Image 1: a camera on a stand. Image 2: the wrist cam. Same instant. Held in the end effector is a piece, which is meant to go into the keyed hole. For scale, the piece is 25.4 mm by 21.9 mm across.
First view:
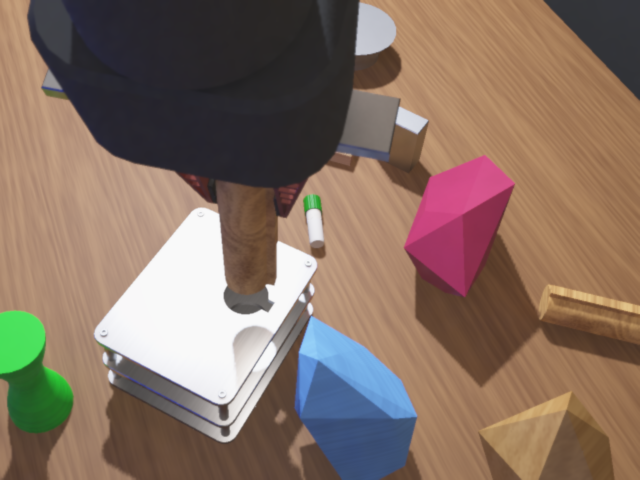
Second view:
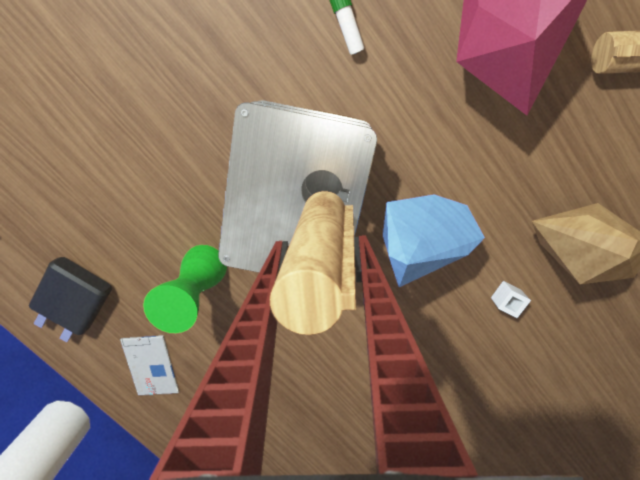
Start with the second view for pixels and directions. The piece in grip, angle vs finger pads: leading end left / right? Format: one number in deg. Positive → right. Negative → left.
1
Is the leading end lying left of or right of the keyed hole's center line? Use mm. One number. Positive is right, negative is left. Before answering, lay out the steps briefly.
Leading end at [324, 211], keyed hole at [322, 190]
Gap along the axis ≈ 25.6 mm
Pushed straight in, it lands at [326, 199]
Its miss has a component of 4.7 px right
Scale that way ≈ 1.74 px/mm
Offset = 4.7 / 1.74 = 2.7 mm
=> 2.7
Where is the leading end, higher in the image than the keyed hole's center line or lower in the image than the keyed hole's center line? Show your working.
Leading end at [324, 211], keyed hole at [322, 190]
Gap along the axis ≈ 25.6 mm
Pushed straight in, it lands at [326, 199]
Its miss has a component of 8.7 px down in the image
Scale that way ≈ 1.7 px/mm
Offset = 8.7 / 1.7 = 5.1 mm
=> Lower
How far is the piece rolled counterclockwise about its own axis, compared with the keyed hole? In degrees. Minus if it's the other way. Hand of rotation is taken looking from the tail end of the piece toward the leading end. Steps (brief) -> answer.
Across its leading end, its midline runs from [301, 213] to [348, 210]
Matched to the keyed hole, that would run from [301, 207] to [348, 216]
So it's rolled about 16° counterclockwise
=> 16
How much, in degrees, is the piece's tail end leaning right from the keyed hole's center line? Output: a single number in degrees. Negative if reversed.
-1
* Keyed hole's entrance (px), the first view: [246, 295]
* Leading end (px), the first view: [247, 276]
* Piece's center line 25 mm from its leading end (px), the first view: [245, 245]
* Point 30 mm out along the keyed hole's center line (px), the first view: [245, 261]
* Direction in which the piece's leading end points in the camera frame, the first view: [-0.05, 0.61, 0.79]
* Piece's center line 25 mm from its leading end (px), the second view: [321, 227]
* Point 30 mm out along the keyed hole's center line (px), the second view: [319, 204]
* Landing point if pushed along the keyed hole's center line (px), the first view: [247, 304]
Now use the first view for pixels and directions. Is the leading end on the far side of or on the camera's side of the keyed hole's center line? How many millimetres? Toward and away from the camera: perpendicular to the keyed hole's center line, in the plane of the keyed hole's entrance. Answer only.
5.7 mm to the camera's side
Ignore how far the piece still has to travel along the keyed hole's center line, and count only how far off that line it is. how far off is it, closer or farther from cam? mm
closer, 5.7 mm
